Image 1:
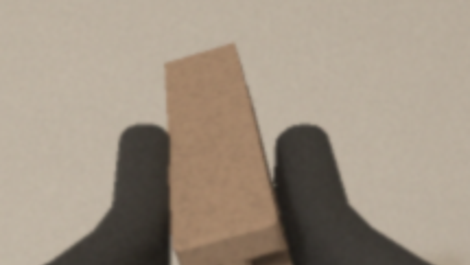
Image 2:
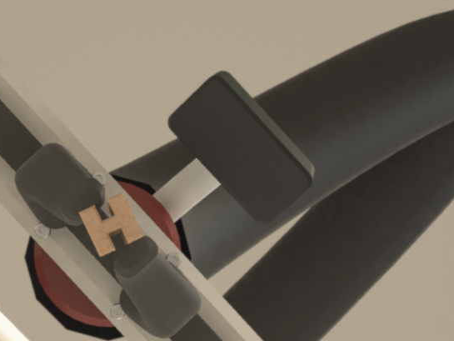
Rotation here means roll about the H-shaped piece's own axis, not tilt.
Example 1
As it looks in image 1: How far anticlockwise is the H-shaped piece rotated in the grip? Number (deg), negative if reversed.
17
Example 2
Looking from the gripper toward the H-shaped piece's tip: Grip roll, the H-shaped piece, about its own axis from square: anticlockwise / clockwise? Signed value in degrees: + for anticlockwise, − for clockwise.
17
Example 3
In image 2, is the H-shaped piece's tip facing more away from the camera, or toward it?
Toward
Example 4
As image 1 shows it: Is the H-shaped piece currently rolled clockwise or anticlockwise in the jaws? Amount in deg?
17 deg anticlockwise
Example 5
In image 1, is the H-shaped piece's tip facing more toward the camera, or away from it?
Away
